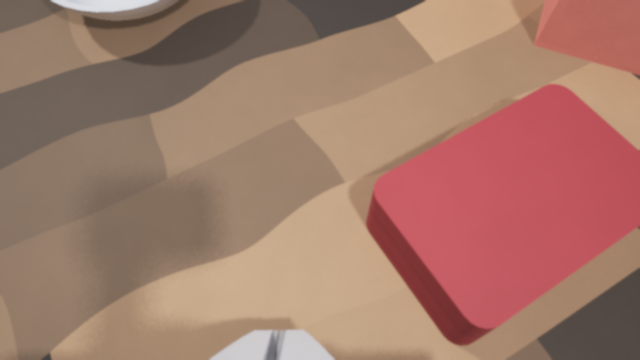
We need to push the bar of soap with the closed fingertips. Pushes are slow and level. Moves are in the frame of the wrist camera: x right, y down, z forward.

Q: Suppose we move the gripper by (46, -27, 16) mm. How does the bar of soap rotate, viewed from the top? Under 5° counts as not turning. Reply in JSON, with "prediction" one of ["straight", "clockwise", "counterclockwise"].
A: {"prediction": "straight"}

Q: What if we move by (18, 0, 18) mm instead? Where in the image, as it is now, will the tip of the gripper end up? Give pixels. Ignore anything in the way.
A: (340, 330)

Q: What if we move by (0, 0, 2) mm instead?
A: (280, 347)

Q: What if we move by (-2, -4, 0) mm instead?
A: (272, 337)

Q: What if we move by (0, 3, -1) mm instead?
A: (279, 359)
